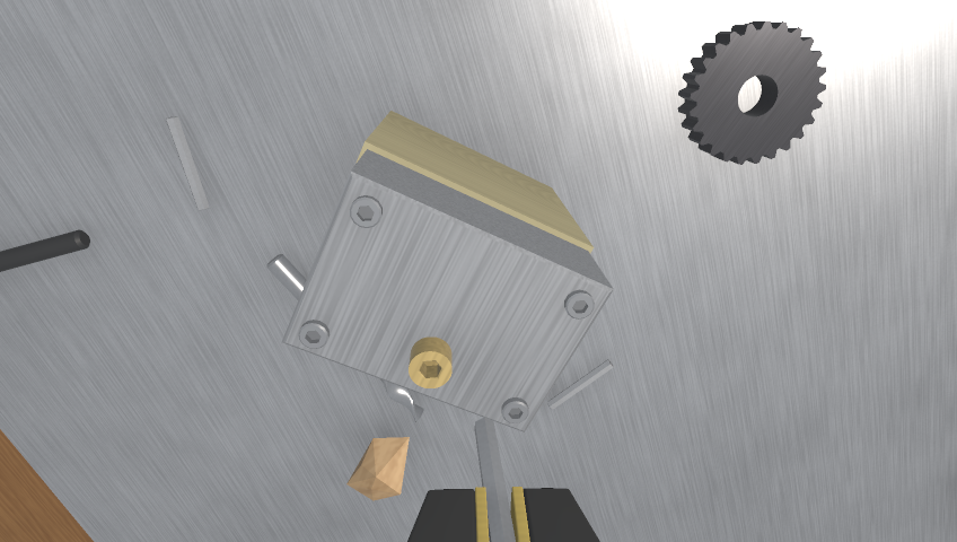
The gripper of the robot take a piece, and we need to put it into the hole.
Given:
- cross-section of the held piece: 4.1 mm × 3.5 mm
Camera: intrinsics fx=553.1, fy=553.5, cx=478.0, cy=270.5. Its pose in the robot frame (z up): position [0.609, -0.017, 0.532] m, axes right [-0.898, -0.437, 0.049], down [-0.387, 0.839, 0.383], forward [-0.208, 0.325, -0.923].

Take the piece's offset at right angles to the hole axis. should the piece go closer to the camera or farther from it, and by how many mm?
closer to the camera, 5.3 mm
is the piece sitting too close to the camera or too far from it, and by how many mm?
too far from the camera, 5.3 mm
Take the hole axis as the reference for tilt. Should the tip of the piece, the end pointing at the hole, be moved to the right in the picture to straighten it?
Yes
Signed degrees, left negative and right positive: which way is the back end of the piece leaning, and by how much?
+3°
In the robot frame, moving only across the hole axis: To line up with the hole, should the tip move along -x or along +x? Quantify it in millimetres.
+x, 11.5 mm
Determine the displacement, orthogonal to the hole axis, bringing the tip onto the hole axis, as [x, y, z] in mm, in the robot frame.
[11.5, -0.3, 0.0]
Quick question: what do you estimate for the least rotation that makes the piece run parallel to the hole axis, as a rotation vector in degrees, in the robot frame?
[1, 4, 0]
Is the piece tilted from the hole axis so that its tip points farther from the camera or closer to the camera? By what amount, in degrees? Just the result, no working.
Closer, 2°
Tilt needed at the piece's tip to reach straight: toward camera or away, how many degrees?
Away, 2°
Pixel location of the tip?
[484, 424]
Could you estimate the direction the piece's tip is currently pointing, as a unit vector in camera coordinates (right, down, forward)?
[-0.10, -0.42, 0.90]
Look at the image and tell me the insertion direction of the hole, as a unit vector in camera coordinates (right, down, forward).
[-0.05, -0.38, 0.92]
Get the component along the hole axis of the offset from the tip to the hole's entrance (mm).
10.8 mm
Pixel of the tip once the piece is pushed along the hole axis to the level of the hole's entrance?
[480, 391]
